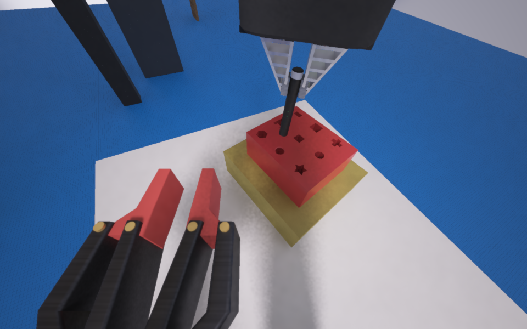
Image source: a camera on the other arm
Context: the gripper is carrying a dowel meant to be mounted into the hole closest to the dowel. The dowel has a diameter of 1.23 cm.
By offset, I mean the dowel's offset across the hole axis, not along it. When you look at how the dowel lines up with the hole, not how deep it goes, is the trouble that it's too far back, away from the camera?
Yes

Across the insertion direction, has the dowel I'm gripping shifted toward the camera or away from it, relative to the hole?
It has shifted away from the camera.

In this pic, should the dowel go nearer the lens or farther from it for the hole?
Nearer
